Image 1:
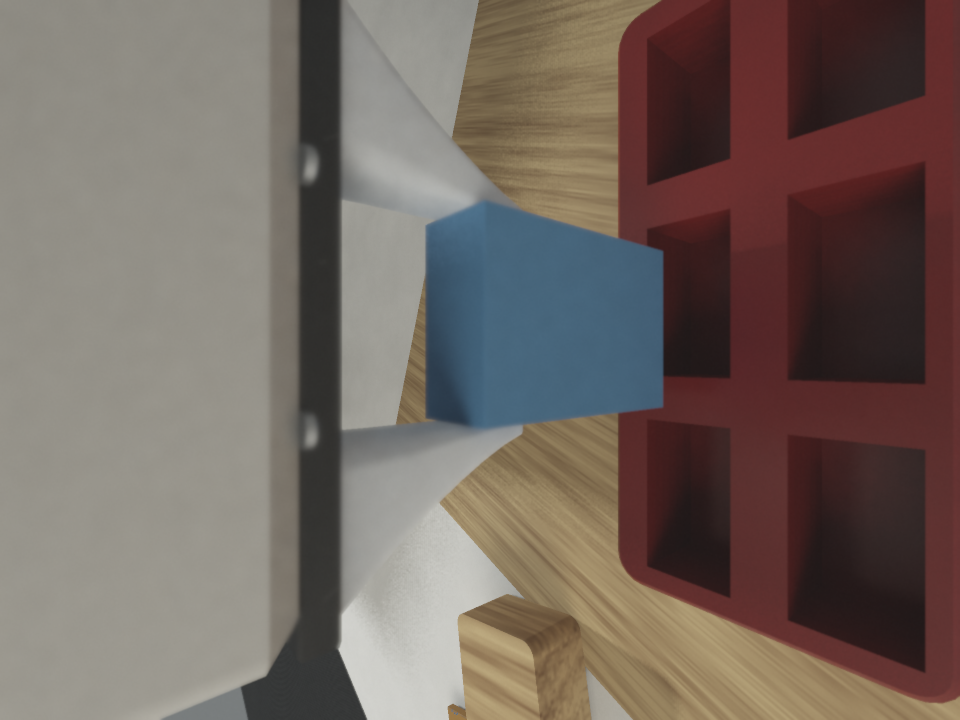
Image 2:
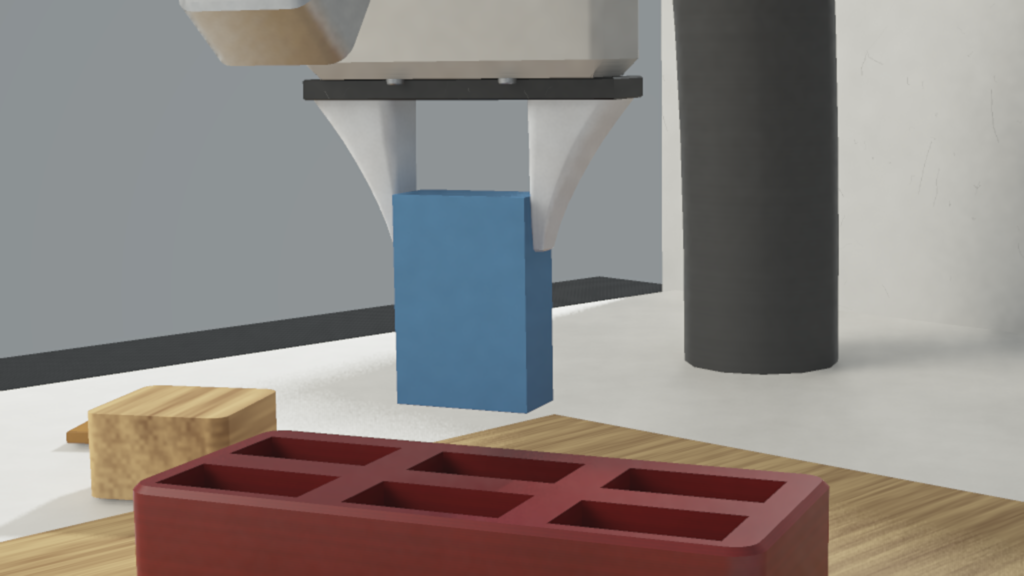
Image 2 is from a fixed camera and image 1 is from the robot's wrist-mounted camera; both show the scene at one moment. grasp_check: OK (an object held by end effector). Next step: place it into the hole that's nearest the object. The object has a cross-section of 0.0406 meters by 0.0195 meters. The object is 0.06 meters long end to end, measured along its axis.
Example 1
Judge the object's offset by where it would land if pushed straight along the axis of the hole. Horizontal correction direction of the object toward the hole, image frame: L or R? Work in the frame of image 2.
R

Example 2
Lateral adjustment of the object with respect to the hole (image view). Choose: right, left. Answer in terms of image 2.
Right

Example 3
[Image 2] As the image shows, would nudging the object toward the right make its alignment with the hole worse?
No

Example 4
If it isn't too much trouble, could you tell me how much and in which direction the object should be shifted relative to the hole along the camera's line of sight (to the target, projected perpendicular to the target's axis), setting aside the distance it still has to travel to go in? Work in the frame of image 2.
11 mm toward the camera

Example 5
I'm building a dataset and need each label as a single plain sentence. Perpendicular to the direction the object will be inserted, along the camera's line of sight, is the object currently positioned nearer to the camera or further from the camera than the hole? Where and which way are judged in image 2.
It is positioned further from the camera.

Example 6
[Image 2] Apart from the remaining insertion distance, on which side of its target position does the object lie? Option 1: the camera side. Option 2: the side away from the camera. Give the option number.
2
